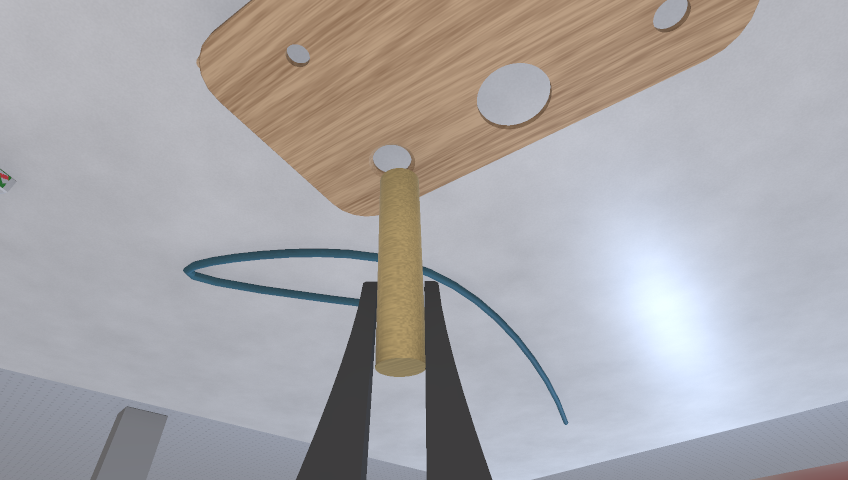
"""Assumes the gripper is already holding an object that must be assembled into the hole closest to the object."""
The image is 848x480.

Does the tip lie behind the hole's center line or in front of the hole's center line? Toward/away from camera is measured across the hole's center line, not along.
behind

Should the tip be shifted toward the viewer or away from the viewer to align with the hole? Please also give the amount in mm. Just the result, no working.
toward, 3.2 mm

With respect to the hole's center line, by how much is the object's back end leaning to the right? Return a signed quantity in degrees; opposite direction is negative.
1

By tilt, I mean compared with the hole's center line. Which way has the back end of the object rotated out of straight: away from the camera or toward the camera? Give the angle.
Away from the camera, 4°
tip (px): [399, 181]
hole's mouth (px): [392, 162]
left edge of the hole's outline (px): [372, 161]
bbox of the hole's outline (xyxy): [372, 146, 411, 177]
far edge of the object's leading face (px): [398, 194]
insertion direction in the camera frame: [-0.02, -0.75, 0.66]
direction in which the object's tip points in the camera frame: [-0.04, -0.80, 0.59]
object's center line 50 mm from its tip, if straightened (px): [396, 294]
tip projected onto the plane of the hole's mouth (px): [399, 169]
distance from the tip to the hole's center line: 4.4 mm
